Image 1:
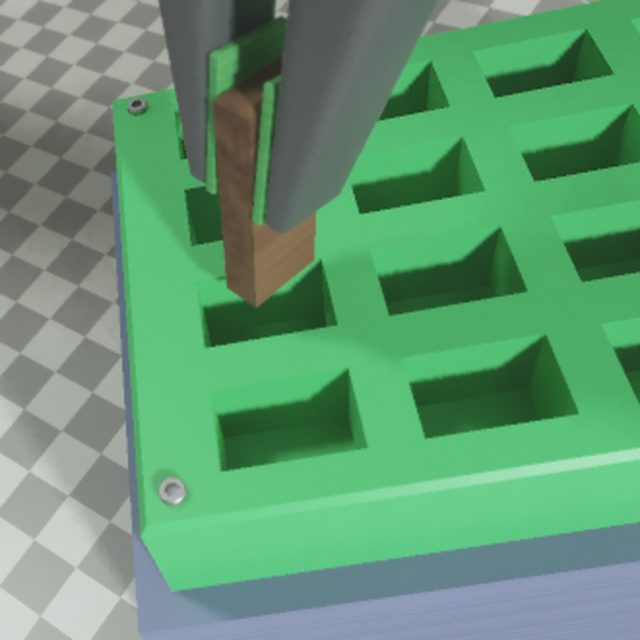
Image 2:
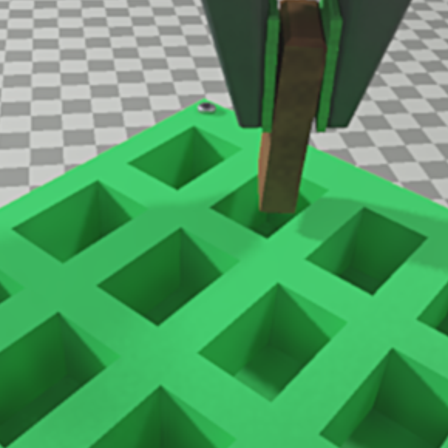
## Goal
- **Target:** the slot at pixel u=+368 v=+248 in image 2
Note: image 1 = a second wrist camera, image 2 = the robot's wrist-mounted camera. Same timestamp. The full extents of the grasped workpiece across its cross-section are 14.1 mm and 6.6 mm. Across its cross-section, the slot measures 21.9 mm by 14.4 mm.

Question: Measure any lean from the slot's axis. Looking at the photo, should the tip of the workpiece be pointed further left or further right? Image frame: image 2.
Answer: It should be pointed further right.
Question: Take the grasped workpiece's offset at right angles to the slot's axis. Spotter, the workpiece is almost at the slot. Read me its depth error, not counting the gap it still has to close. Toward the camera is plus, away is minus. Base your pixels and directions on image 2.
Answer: -8 mm
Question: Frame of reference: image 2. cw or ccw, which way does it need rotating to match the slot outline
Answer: cw
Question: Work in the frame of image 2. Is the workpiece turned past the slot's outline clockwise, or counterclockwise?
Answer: counterclockwise
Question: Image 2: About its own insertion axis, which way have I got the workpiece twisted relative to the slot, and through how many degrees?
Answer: Counterclockwise, through 39 degrees.
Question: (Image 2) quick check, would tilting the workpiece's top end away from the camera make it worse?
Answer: no
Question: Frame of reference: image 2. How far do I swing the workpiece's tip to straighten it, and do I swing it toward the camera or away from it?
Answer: 7°, toward the camera
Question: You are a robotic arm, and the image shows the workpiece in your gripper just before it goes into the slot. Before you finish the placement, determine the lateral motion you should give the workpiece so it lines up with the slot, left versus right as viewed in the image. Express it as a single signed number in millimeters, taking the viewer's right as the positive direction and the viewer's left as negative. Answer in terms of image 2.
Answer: +19 mm
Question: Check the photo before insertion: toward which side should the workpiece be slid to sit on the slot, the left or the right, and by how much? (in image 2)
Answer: The right, 19 mm
